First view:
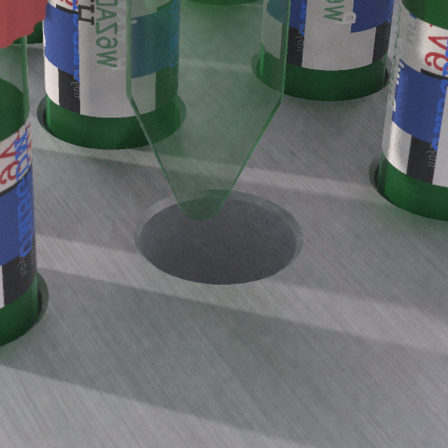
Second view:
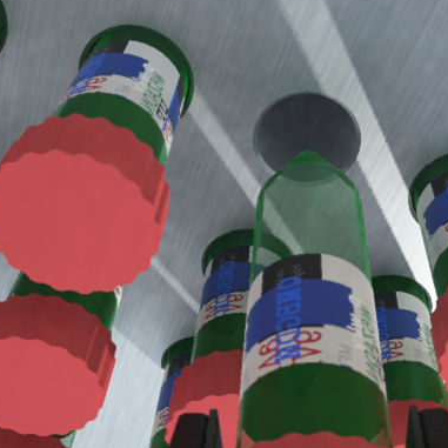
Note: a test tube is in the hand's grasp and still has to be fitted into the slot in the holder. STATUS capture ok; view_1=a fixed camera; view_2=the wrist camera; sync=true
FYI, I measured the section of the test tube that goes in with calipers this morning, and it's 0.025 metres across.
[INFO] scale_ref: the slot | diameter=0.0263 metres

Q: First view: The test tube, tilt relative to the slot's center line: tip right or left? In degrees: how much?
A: 0°
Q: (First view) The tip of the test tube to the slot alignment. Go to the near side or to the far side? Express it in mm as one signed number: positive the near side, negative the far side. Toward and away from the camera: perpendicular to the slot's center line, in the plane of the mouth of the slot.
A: 2.4
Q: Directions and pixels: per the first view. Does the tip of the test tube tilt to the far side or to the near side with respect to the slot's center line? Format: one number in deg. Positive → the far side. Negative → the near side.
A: 0
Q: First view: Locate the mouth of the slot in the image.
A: [218, 234]
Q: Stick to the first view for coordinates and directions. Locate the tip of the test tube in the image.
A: [200, 210]
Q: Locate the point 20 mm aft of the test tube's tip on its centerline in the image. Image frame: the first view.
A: [204, 104]
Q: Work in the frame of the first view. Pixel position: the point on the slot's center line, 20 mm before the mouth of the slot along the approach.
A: [223, 130]
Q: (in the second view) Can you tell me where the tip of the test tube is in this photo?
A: [308, 160]
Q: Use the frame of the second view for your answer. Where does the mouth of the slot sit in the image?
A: [306, 141]
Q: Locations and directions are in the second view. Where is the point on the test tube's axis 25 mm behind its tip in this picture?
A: [309, 214]
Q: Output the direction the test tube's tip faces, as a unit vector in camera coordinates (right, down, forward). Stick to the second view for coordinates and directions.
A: [0.00, -0.60, 0.80]
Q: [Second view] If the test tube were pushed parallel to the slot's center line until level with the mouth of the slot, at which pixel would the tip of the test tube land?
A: [308, 154]
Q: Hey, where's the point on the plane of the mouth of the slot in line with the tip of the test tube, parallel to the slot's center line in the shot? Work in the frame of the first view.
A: [199, 226]
